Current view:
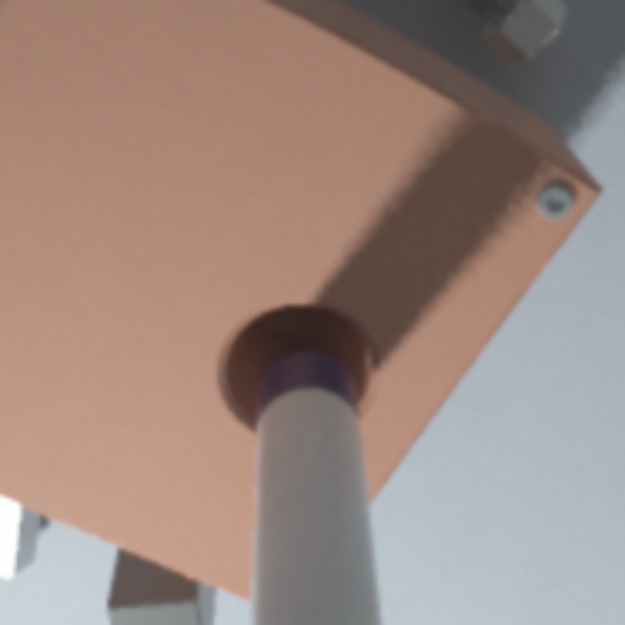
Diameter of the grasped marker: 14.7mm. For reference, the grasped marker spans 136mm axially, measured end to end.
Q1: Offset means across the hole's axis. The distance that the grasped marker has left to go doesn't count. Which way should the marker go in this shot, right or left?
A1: It should go left.

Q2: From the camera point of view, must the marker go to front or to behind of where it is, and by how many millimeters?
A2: To front, 2.2 mm
